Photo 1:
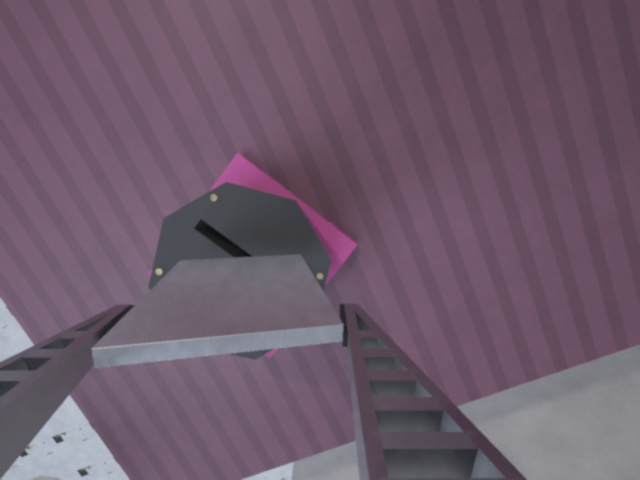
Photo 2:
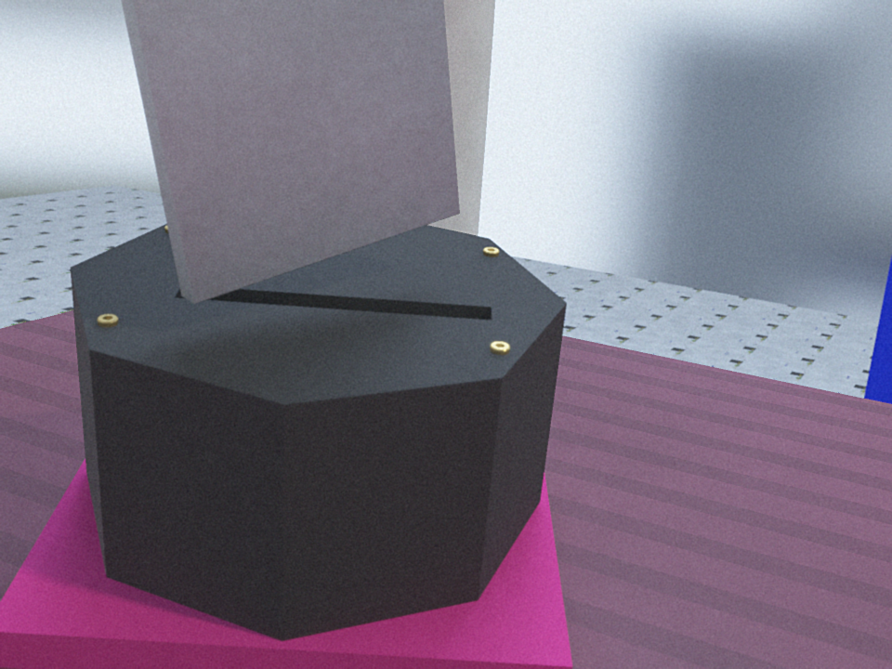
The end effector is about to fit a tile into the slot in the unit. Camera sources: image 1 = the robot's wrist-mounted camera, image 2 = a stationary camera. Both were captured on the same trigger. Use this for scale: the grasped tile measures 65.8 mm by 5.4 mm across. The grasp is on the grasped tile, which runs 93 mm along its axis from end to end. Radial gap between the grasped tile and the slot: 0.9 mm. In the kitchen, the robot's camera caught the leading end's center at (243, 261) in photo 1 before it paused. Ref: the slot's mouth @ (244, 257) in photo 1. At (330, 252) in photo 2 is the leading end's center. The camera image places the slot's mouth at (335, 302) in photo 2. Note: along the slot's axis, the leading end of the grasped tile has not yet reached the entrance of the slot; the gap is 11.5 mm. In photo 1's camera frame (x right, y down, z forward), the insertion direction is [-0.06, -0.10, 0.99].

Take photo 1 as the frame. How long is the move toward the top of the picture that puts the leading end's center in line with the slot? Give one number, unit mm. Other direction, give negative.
0.6
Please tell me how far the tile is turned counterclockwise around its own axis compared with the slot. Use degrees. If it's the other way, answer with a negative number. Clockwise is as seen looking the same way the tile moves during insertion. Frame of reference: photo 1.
38
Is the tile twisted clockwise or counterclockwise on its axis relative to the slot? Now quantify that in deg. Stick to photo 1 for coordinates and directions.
38 deg counterclockwise
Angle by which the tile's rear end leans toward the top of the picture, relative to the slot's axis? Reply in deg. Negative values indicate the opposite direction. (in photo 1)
-4
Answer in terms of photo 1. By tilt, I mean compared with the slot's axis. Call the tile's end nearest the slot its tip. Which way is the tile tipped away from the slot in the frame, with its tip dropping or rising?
rising
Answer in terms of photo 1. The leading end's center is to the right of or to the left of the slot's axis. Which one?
right
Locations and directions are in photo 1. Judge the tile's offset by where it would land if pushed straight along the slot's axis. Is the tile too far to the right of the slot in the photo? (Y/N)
Y
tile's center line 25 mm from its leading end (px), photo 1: (240, 274)
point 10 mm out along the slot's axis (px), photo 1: (241, 260)
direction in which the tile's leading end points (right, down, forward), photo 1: [-0.20, -0.18, 0.96]
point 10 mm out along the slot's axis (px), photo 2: (337, 259)
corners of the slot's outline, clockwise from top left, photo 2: (181, 284), (491, 306), (492, 320), (174, 297)
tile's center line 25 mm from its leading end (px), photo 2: (314, 136)
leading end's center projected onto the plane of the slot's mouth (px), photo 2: (328, 302)
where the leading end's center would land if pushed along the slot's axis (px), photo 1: (246, 258)
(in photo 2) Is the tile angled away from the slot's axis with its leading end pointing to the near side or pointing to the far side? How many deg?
0 deg
